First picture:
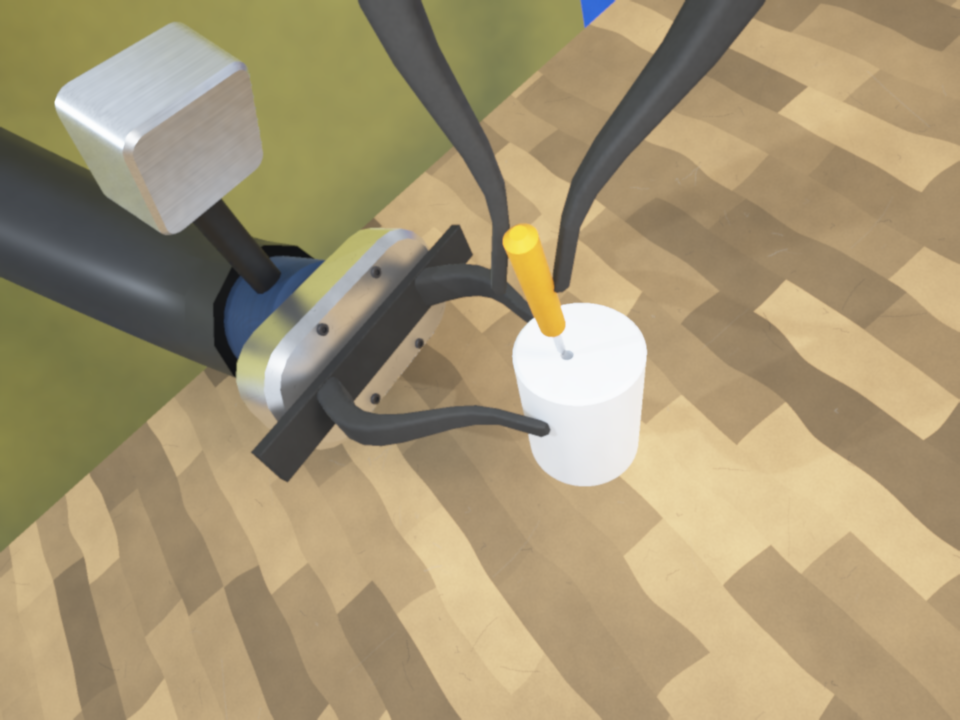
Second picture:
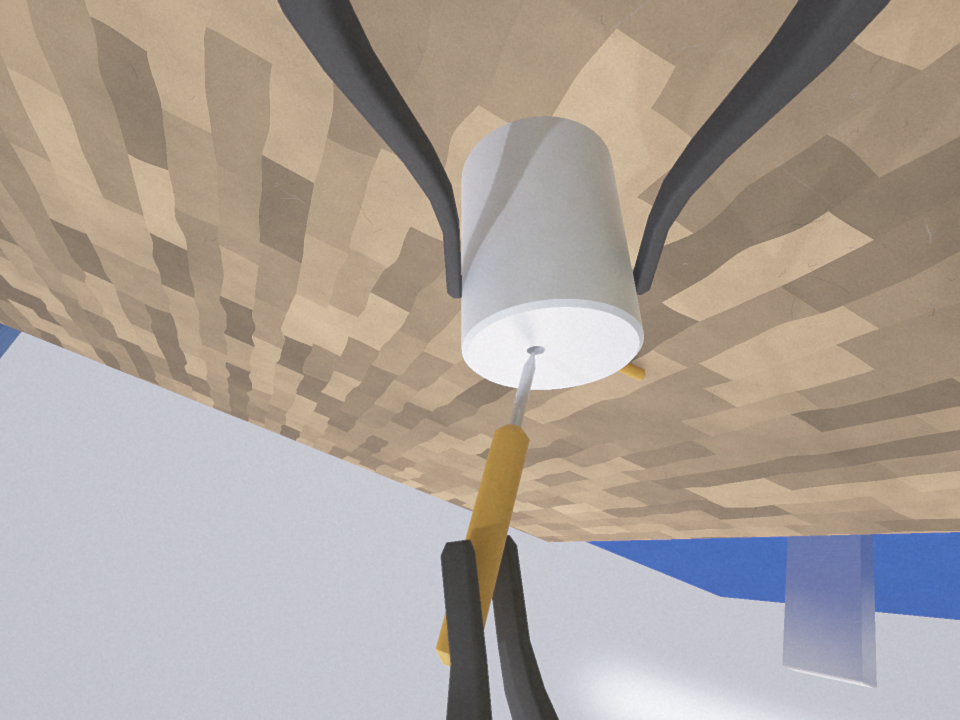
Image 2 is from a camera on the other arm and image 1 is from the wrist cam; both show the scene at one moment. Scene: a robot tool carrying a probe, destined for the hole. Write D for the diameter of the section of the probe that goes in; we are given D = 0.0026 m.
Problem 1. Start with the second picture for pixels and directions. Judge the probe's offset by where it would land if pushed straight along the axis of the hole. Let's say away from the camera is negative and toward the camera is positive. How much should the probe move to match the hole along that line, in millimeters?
-1.0 mm
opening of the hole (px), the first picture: (567, 355)
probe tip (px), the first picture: (563, 354)
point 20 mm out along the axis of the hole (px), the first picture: (563, 307)
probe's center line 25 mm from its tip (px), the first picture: (548, 315)
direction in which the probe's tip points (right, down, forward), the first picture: [0.28, 0.38, 0.88]
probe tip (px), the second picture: (533, 351)
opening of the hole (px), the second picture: (536, 350)
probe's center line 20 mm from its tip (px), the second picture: (511, 439)
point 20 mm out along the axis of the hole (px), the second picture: (542, 439)
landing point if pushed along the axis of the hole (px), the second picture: (533, 348)
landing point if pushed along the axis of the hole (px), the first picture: (563, 355)
